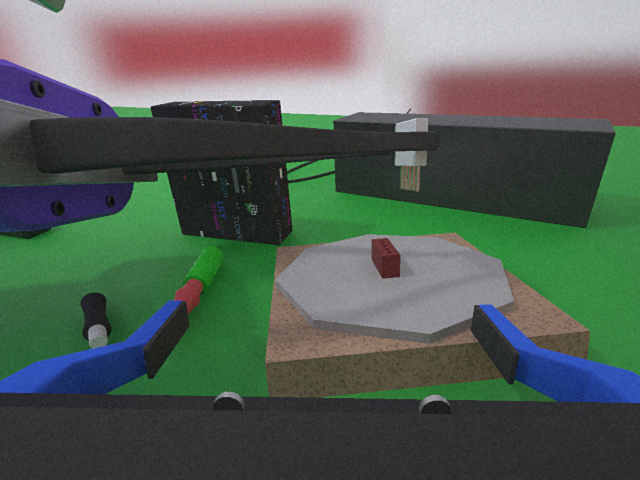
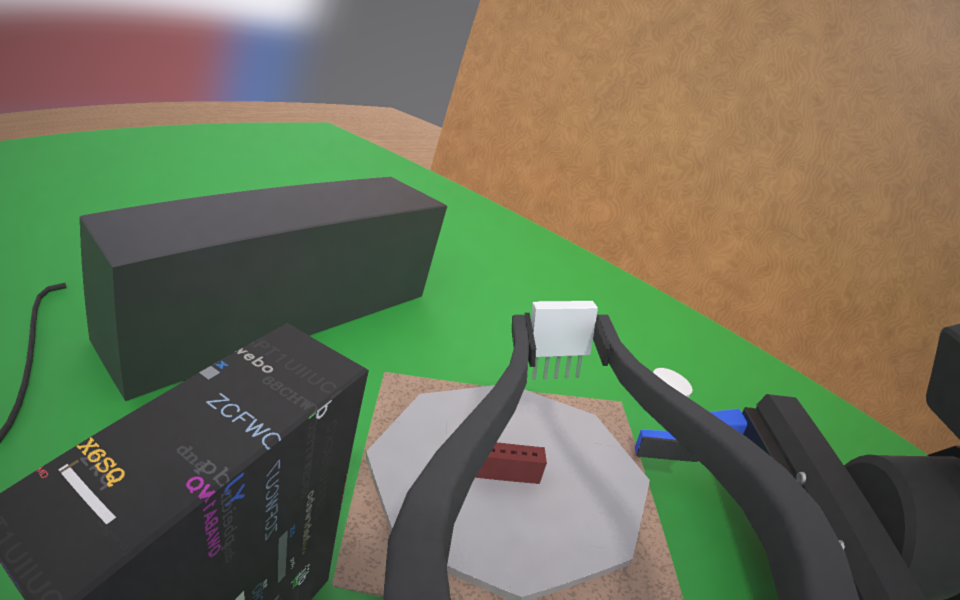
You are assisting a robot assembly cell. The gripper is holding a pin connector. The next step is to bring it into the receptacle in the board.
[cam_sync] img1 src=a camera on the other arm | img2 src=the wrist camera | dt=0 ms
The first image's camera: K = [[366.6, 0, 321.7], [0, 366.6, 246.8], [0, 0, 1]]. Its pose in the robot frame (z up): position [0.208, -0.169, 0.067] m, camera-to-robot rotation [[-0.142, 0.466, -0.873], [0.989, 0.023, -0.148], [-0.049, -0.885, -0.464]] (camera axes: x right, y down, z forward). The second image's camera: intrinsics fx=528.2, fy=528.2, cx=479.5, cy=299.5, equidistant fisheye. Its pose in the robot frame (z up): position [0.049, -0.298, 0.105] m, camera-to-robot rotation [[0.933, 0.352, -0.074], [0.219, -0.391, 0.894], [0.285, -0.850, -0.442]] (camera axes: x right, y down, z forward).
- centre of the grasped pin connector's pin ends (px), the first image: (409, 189)
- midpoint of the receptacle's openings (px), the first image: (384, 246)
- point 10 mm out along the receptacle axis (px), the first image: (384, 224)
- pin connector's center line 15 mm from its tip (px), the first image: (410, 150)
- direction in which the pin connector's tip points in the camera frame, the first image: [0.03, 0.97, 0.23]
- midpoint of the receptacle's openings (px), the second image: (513, 451)
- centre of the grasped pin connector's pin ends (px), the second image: (555, 378)
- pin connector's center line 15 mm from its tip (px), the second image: (561, 336)
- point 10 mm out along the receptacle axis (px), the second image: (519, 429)
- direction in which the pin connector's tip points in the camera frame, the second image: [-0.04, 0.90, 0.43]
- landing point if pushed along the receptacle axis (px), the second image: (537, 439)
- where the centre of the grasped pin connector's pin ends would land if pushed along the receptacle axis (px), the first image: (407, 251)
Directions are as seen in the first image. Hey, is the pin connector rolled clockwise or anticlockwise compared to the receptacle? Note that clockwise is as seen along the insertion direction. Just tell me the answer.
anticlockwise
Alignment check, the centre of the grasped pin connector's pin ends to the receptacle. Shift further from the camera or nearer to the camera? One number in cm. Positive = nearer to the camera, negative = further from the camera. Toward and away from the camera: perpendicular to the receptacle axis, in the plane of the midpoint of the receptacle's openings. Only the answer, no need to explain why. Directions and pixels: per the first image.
-0.63
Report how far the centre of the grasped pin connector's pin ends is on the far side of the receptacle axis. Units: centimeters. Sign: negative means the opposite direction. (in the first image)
-0.63
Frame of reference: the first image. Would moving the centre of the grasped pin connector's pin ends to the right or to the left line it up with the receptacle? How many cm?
0.96 cm left
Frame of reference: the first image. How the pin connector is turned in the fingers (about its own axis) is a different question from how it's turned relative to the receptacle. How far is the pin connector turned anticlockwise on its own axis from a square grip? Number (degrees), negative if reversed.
7
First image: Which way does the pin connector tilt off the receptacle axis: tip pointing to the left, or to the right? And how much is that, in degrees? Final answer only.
0°
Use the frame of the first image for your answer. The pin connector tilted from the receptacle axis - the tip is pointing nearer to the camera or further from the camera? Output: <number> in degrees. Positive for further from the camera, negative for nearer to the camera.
-7
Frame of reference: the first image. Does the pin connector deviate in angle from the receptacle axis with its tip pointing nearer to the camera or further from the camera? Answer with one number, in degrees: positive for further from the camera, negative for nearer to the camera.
-7
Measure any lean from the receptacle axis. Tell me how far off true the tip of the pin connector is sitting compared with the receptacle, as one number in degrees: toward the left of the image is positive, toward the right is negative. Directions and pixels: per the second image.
-7°
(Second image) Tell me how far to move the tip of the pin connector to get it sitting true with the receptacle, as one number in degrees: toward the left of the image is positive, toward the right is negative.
7°
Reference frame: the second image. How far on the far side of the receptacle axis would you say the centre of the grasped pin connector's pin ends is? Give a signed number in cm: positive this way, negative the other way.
0.95
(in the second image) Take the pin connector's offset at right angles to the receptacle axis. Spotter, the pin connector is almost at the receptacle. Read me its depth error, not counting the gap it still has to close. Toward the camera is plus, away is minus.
-9.5 mm
